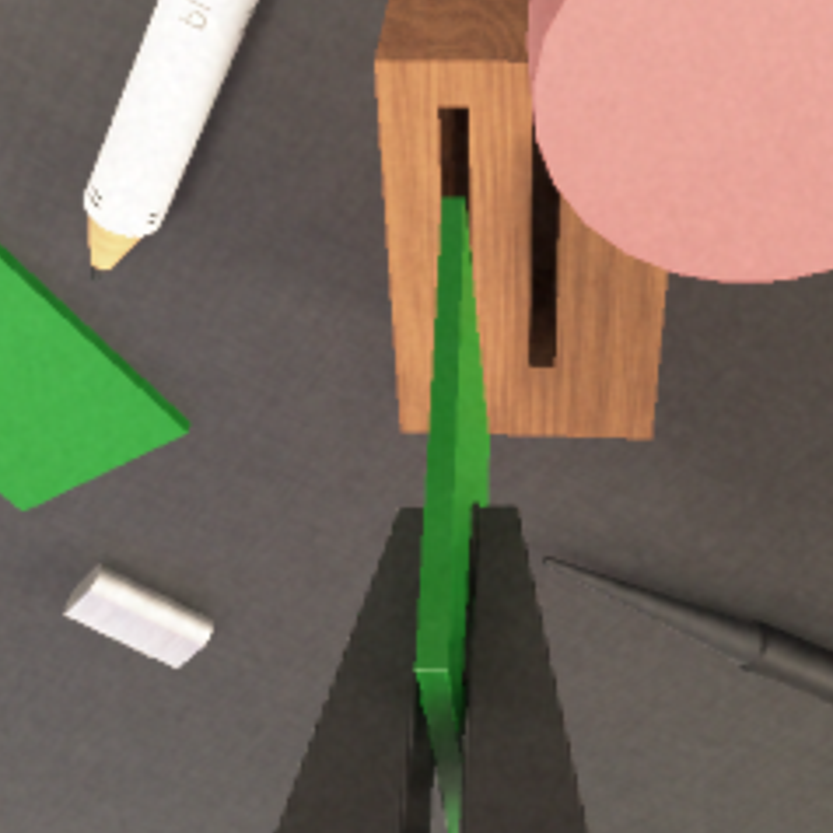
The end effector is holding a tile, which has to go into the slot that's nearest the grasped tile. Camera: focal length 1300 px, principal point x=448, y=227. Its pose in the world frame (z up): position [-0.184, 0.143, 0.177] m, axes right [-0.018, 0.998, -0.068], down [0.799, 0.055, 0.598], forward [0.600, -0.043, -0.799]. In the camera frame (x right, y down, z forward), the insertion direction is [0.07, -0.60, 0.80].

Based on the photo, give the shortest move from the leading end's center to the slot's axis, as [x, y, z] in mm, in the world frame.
[2.5, -2.6, 0.0]
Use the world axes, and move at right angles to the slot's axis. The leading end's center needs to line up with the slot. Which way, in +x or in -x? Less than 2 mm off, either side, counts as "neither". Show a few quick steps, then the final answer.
Move right ≈ -2.5 mm, along [0.05, 1.00, 0.00]
Move away from the camera ≈ 2.6 mm, along [1.00, -0.05, 0.00]
x: -2.5 × 0.05 + 2.6 × 1.0 = 2.5 mm
Answer: +x
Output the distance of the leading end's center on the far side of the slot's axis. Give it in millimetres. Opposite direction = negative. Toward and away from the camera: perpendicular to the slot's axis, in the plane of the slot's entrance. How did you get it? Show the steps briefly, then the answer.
Leading end at x=467, y=327, slot at x=457, y=245
Gap along the axis ≈ 20.7 mm
Pushed straight in, it lands at x=475, y=233
Its miss has a component of 14.1 px towards the camera
Scale that way ≈ 5.46 px/mm
Offset = 14.1 / 5.46 = 2.6 mm
Answer: -2.6
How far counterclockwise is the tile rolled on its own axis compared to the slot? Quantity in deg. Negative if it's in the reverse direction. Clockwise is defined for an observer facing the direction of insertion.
3
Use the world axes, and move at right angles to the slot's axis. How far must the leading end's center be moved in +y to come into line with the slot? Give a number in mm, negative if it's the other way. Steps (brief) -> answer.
Move right ≈ -2.5 mm, along [0.05, 1.00, 0.00]
Move away from the camera ≈ 2.6 mm, along [1.00, -0.05, 0.00]
y: -2.5 × 1.0 + 2.6 × -0.05 = -2.6 mm
Answer: -2.6
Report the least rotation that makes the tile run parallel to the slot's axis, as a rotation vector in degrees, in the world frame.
[2, -6, 0]
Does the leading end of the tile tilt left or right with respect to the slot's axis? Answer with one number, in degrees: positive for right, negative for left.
-2
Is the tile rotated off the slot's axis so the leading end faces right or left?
left
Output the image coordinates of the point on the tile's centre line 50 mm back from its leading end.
x=456, y=680
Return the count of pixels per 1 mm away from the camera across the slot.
5.4
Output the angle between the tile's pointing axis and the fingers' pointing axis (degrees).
10°
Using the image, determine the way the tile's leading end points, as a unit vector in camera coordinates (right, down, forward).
[0.03, -0.68, 0.74]
